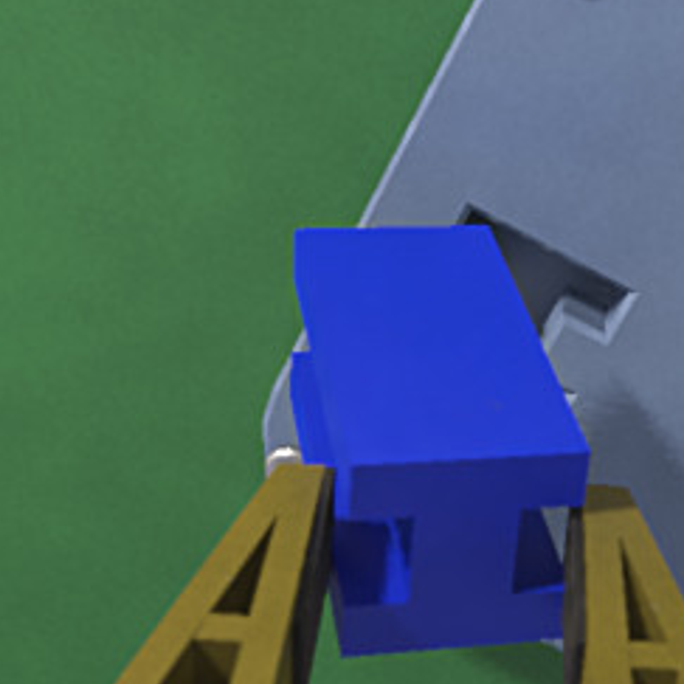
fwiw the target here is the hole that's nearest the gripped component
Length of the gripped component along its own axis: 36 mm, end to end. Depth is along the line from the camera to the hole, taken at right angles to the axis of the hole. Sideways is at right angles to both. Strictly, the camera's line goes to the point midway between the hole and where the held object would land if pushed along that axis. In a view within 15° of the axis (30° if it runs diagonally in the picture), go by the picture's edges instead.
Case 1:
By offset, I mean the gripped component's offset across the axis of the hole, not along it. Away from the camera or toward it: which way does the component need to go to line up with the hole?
away
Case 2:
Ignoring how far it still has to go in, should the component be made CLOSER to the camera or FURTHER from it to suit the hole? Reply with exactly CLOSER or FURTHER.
FURTHER
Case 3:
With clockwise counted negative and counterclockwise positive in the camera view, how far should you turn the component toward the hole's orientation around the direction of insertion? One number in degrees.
-23°
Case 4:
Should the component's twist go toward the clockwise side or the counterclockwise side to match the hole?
clockwise
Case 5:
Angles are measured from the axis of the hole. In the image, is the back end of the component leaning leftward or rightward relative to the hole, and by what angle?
Rightward, 20°
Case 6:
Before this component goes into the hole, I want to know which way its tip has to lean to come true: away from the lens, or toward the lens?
Away from the lens
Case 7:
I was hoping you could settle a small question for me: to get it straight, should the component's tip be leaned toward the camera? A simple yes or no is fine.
No
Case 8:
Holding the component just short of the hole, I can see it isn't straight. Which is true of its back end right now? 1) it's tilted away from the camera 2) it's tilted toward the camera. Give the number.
1
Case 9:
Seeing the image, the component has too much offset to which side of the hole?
The left
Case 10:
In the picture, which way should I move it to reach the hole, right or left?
right
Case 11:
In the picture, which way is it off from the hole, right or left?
left
